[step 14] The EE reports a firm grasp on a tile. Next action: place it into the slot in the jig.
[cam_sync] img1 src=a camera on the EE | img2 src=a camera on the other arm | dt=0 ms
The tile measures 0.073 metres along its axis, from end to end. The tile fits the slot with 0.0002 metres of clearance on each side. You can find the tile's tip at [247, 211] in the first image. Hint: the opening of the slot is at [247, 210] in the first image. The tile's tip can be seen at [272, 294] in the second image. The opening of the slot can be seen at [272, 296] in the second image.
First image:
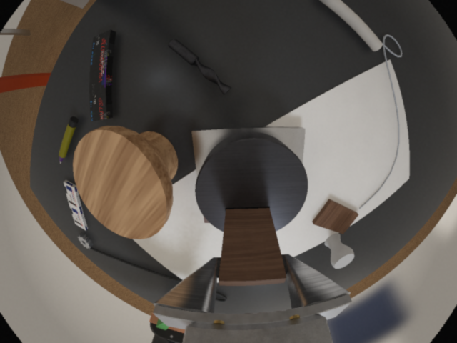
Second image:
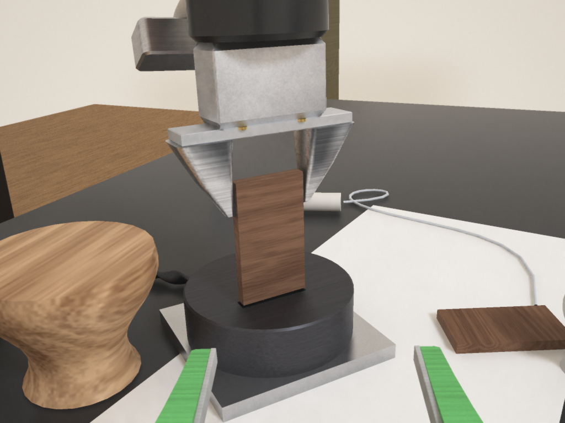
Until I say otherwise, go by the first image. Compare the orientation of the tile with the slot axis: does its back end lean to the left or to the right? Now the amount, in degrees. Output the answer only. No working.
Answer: 0.6° left
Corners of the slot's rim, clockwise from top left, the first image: [225, 208], [269, 206], [268, 212], [225, 214]
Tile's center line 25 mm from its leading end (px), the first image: [249, 230]
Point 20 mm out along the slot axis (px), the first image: [248, 224]
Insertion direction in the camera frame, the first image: [0.05, -0.40, 0.92]
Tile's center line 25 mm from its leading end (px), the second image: [270, 256]
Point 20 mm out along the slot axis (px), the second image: [271, 265]
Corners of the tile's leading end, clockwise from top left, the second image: [238, 300], [299, 283], [305, 287], [243, 305]
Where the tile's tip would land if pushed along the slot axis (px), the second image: [272, 296]
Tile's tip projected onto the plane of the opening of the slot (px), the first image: [247, 210]
